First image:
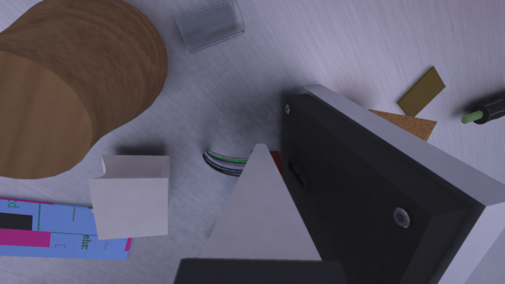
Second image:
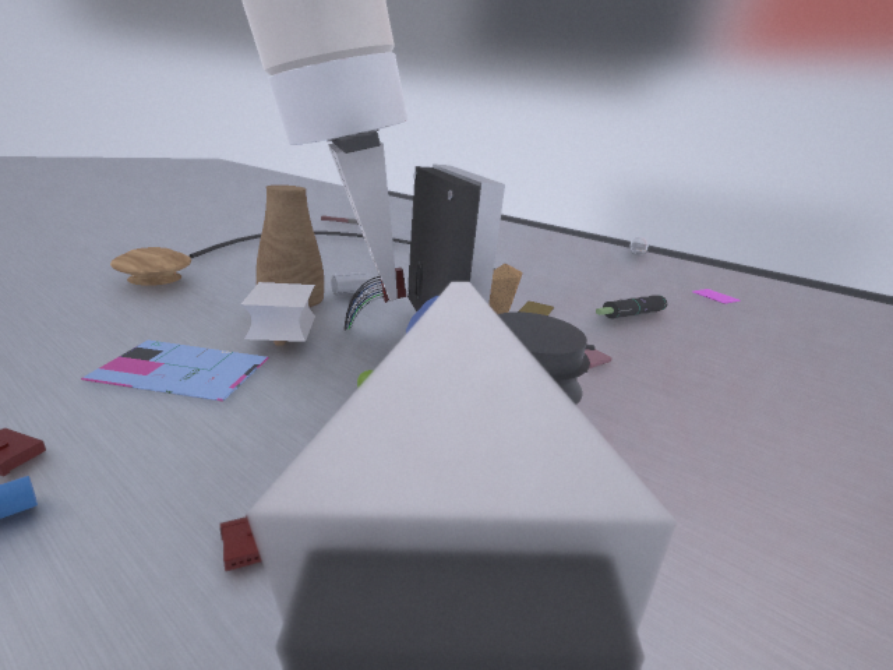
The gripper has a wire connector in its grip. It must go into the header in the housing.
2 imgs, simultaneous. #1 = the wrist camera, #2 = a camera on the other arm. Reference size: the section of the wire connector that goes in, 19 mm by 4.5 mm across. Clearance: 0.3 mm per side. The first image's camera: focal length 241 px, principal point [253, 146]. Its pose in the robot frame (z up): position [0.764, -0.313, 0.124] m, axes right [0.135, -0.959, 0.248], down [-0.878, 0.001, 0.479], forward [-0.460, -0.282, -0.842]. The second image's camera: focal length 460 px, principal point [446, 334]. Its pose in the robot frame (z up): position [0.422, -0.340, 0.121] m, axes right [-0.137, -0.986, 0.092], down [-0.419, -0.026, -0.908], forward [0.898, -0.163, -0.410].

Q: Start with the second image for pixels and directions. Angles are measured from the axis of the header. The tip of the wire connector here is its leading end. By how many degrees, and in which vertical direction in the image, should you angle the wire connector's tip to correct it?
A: 11.2° down
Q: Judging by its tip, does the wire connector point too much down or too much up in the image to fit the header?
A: up
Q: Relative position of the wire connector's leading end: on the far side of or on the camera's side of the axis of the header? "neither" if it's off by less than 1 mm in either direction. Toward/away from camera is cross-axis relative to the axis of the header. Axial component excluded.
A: far side
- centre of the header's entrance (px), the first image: [295, 173]
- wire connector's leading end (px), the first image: [280, 165]
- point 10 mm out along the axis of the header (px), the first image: [276, 176]
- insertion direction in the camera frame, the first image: [0.97, -0.13, 0.21]
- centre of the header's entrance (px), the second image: [417, 279]
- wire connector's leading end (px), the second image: [404, 282]
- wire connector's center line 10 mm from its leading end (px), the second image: [388, 285]
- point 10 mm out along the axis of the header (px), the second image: [401, 279]
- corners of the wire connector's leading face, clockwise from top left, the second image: [401, 266], [403, 269], [406, 296], [405, 293]
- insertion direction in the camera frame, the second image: [0.95, -0.04, 0.30]
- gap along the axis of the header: 7.1 mm
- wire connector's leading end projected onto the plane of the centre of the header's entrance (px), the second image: [415, 282]
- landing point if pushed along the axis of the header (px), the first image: [293, 163]
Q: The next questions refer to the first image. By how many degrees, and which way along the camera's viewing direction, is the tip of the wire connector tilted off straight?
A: 9.7° toward the camera
